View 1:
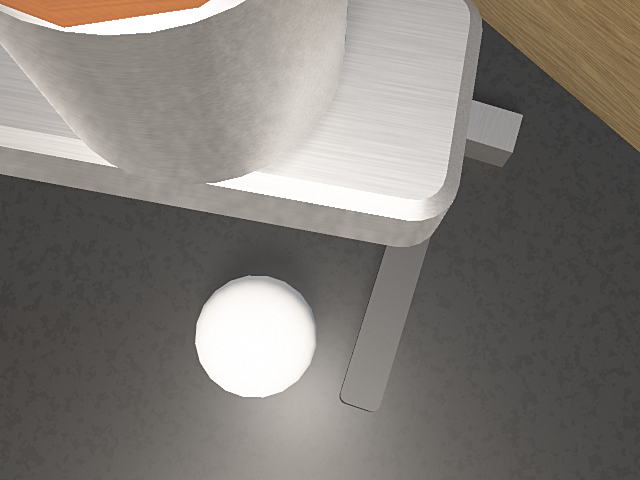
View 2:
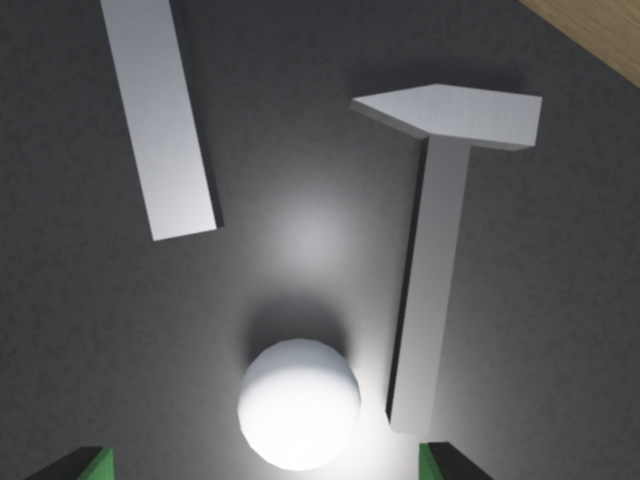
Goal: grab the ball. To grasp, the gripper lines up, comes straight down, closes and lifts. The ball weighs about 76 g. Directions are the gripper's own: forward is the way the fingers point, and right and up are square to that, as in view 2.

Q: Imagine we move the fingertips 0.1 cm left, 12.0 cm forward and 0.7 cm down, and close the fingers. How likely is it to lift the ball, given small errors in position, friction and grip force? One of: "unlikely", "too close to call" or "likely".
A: unlikely

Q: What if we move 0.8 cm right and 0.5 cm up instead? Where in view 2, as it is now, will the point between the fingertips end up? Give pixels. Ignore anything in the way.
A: [297, 448]

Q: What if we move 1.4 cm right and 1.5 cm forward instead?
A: [322, 435]

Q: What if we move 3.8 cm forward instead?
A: [279, 399]

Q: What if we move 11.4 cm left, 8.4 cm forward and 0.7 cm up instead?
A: [14, 339]

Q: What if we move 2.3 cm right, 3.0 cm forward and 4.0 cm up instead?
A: [352, 280]

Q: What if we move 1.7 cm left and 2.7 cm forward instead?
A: [219, 416]

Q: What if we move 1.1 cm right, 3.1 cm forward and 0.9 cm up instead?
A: [313, 381]

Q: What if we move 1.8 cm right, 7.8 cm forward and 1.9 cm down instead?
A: [331, 401]
